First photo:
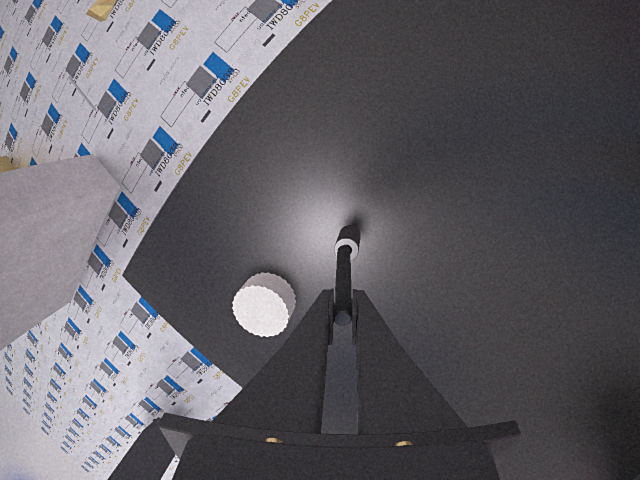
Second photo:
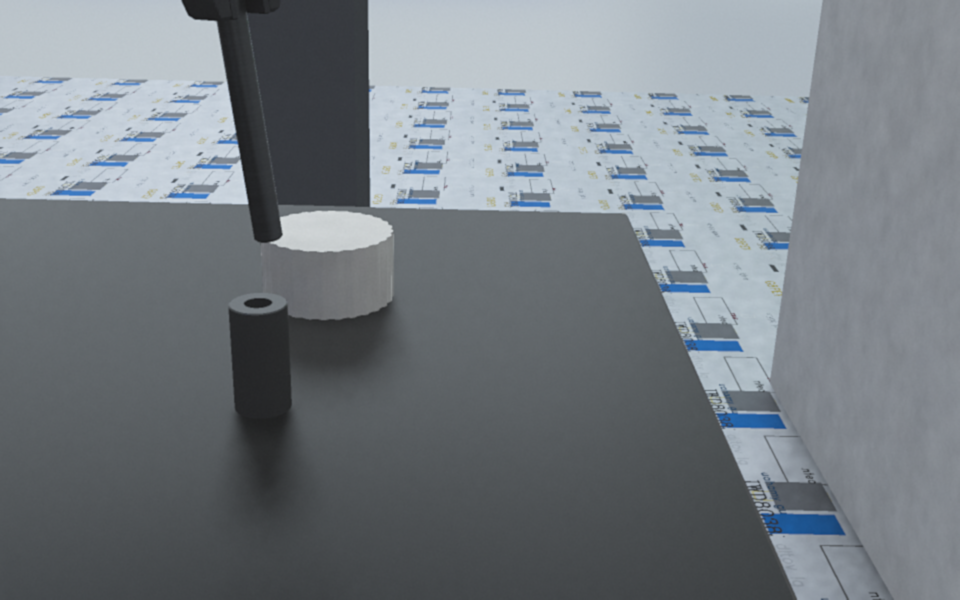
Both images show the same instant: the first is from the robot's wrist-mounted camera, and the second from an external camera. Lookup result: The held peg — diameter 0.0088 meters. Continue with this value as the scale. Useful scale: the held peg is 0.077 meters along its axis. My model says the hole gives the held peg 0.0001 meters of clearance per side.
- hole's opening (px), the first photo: (346, 250)
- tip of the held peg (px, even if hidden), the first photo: (343, 250)
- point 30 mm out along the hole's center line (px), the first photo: (342, 265)
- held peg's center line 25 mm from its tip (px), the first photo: (343, 267)
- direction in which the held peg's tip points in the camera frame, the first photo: [0.07, -0.38, 0.92]
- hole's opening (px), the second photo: (258, 303)
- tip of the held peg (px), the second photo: (268, 238)
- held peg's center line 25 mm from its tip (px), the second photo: (255, 159)
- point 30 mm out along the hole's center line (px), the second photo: (253, 212)
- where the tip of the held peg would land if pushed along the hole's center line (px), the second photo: (272, 310)
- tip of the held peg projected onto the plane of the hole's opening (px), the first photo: (346, 239)
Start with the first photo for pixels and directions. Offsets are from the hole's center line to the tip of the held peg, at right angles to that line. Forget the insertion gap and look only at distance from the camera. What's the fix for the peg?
Move it away from the camera.
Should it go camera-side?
No.
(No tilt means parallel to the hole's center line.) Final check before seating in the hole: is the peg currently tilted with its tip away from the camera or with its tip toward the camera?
It is tilted with its tip 3° toward the camera.
